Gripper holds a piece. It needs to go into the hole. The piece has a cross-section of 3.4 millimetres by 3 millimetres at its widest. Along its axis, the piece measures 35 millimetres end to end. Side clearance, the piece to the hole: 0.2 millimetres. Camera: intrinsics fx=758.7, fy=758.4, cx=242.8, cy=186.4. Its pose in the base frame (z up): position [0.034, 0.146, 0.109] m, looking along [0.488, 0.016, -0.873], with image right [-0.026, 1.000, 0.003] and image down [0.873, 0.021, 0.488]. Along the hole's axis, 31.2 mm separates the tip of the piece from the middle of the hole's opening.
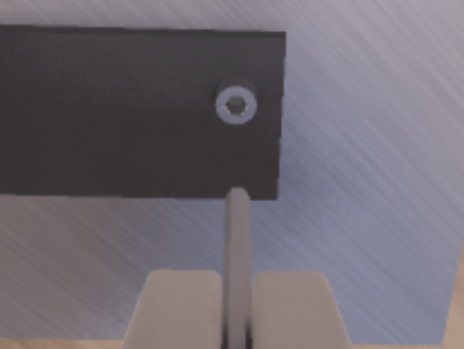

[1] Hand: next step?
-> Shift the piece 0.5 mm towards the camera. Then guide it straight in.

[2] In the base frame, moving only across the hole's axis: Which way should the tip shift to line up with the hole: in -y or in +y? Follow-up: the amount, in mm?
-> -y, 0.4 mm

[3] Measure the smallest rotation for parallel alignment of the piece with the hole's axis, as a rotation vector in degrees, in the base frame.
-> [0, 0, 0]

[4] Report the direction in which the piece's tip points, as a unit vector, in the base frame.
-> [0.00, 0.00, -1.00]

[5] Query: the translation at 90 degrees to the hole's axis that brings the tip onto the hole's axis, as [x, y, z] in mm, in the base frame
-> [-0.5, -0.4, 0.0]

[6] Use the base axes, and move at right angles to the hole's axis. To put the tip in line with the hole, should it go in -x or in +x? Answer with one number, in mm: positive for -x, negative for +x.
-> 0.5

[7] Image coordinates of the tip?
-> (237, 196)

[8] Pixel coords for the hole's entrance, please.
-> (236, 105)

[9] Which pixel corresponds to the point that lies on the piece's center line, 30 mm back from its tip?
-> (236, 337)

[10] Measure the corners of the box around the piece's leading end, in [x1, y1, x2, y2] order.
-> [226, 187, 248, 205]

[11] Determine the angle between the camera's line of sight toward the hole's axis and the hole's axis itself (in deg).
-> 23°

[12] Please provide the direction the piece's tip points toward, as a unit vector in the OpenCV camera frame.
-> [0.00, -0.49, 0.87]

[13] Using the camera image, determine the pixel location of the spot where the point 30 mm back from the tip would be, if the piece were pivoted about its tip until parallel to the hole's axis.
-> (236, 337)

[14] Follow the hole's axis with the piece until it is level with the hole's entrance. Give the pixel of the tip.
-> (238, 108)

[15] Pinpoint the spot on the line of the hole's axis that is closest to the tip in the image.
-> (234, 193)

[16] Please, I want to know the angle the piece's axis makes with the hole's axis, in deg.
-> 0°
